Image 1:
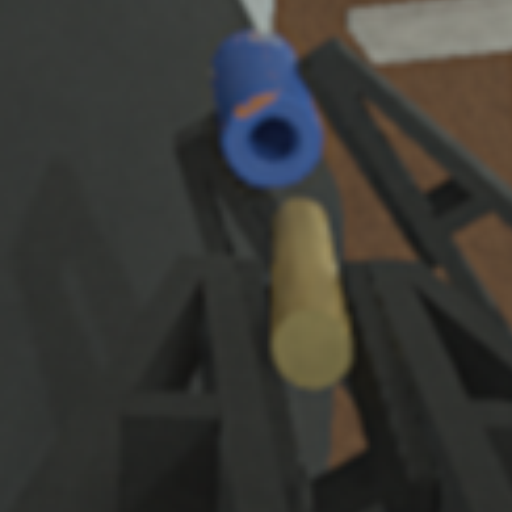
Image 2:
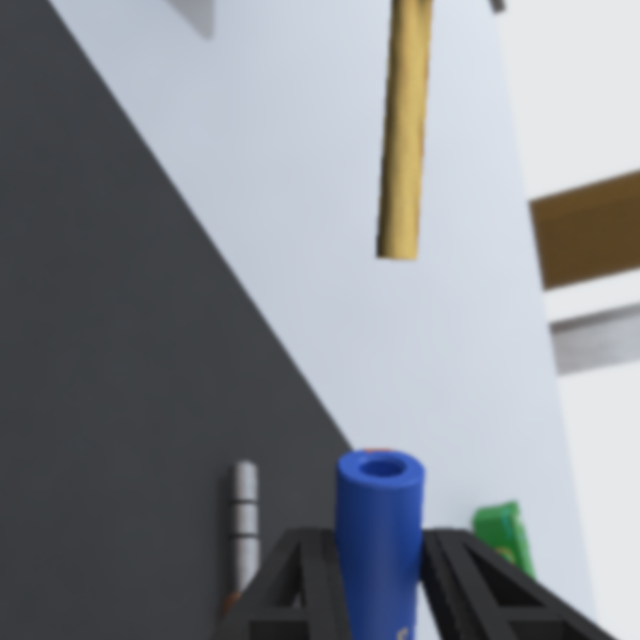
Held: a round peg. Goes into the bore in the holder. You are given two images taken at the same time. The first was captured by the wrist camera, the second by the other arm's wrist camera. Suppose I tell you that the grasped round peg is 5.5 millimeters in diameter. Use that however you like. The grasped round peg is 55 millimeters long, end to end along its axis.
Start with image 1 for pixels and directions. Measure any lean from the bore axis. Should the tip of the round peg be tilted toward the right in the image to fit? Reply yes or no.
no
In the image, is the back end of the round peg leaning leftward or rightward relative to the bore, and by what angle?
Leftward, 2°
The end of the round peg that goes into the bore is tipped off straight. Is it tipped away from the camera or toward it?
away
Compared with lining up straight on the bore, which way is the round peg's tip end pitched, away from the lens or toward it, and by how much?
Away from the lens, 16°
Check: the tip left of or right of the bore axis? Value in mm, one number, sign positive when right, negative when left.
+0.5
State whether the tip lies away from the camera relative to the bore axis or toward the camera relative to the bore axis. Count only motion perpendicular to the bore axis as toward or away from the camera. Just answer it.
Toward
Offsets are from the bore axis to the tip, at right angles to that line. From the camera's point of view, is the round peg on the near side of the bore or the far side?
The near side.
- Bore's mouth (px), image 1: [272, 142]
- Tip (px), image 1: [300, 224]
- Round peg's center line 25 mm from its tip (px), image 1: [304, 269]
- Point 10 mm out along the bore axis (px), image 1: [281, 172]
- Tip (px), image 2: [396, 259]
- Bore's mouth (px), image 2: [380, 465]
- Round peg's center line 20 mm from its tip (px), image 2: [405, 106]
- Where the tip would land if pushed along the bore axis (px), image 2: [386, 460]
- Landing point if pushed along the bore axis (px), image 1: [273, 127]
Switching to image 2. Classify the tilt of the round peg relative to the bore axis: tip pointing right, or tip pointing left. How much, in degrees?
1° left
